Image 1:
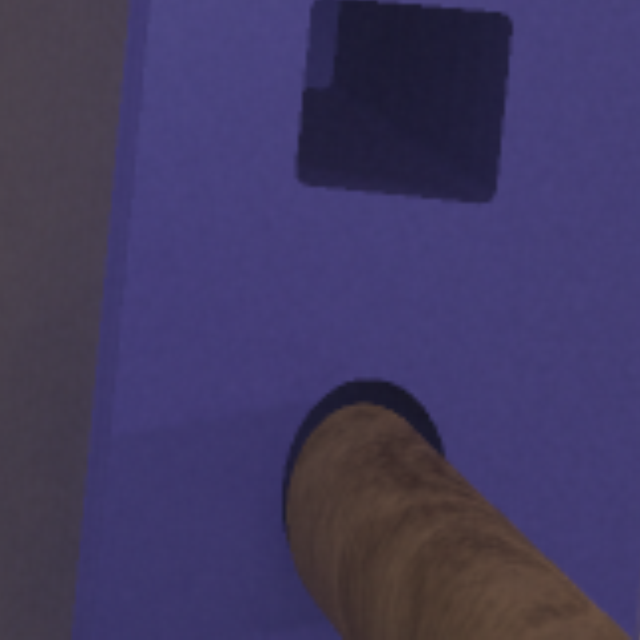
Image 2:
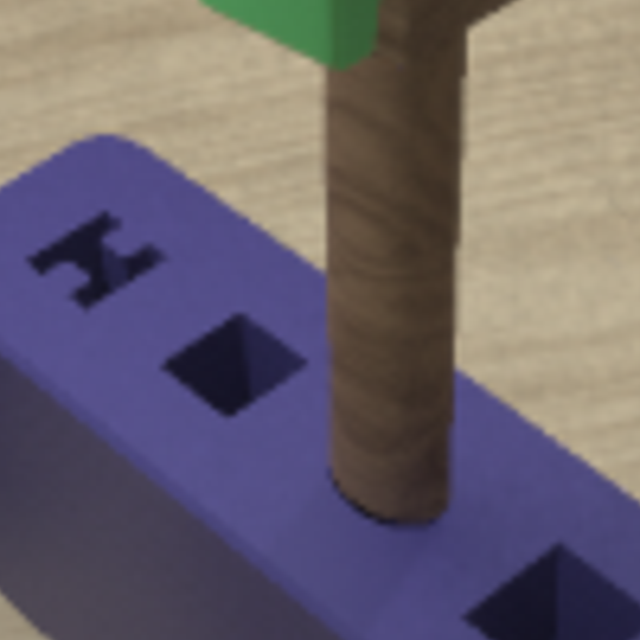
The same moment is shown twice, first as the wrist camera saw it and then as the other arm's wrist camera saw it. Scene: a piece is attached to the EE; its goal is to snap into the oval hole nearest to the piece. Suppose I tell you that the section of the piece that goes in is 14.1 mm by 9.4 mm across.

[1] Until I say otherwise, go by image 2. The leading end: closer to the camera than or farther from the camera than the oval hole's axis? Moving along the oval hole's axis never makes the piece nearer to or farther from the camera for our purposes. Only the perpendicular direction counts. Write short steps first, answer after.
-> Image 2: leading end at [390, 480], oval hole at [388, 483]
Image 1: leading end at [364, 516], oval hole at [365, 494]
Let g be the gap along the axis, d the offset away from image 2's camera, and s the offset to the right in image 2
s ≈ 0.2 mm
In image 2 it looks 0.4 mm out along the axis: 0.66 g + 0.75 d = 0.4
In image 1 it looks -0.9 mm across the axis (right is positive): 0.99 d + 0.11 s = -0.9
Solving: g = 1.7 mm, d = -0.9 mm
So: closer
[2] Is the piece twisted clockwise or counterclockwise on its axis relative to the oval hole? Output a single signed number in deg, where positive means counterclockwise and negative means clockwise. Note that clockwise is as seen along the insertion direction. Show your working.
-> Across its leading end, its midline runs from [340, 448] to [441, 512]
Matched to the oval hole, that would run from [344, 445] to [437, 516]
So it's rolled about 6° counterclockwise
So: 6
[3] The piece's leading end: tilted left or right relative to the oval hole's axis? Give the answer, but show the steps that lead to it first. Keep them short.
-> Leading end at [390, 480]
50 mm back along its center line: [393, 84]
If it were straight, that would be at [372, 96]
The difference has a component of 21.2 px right
At about 11.68 px/mm, that's 21.2 / 11.68 = 1.8 mm
Its tail end leans asin(1.8 / 50) = 2° that way, so its leading end points left
So: left
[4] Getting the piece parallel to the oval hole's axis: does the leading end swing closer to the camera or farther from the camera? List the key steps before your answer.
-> Leading end at [390, 480]
50 mm back along its center line: [393, 84]
If it were straight, that would be at [372, 96]
The difference has a component of 11.5 px farther from the camera
At about 7.06 px/mm, that's 11.5 / 7.06 = 1.6 mm
Its tail end leans asin(1.6 / 50) = 2° that way, so its leading end points closer to the camera
So: farther
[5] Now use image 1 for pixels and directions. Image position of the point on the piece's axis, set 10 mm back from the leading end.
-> [435, 597]
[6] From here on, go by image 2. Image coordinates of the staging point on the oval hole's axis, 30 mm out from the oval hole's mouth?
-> [378, 270]
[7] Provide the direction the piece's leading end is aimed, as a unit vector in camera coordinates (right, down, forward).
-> [-0.05, 0.56, 0.83]
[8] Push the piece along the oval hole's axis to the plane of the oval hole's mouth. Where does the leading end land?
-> [390, 489]
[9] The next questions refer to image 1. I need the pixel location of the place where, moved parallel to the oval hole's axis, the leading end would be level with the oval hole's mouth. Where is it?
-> [356, 505]
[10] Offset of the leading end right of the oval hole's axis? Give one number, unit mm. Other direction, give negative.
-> -0.5
